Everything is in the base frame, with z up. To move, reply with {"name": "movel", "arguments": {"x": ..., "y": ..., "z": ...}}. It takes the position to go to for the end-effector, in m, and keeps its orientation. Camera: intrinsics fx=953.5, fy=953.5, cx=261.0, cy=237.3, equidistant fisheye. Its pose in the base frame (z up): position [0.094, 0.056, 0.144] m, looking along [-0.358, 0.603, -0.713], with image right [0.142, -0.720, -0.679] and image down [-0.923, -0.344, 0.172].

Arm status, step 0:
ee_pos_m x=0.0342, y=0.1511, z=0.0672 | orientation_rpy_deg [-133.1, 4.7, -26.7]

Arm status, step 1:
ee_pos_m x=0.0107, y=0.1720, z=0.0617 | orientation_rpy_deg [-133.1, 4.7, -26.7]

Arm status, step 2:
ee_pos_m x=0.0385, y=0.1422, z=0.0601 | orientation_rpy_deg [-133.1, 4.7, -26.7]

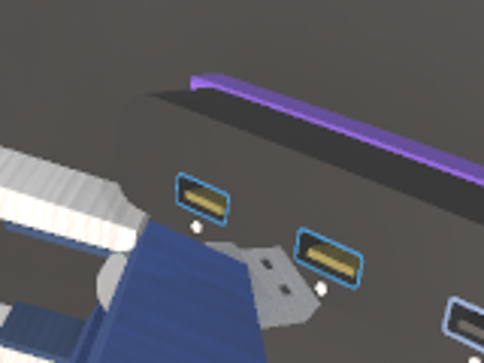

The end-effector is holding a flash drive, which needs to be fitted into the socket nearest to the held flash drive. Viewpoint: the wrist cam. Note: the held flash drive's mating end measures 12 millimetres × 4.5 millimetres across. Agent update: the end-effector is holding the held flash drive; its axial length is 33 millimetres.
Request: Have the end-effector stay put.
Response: {"name": "movel", "arguments": {"x": 0.0385, "y": 0.1422, "z": 0.0601}}
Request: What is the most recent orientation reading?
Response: [-133.1, 4.7, -26.7]
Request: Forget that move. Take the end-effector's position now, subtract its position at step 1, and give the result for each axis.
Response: x=0.0278, y=-0.0298, z=-0.0016
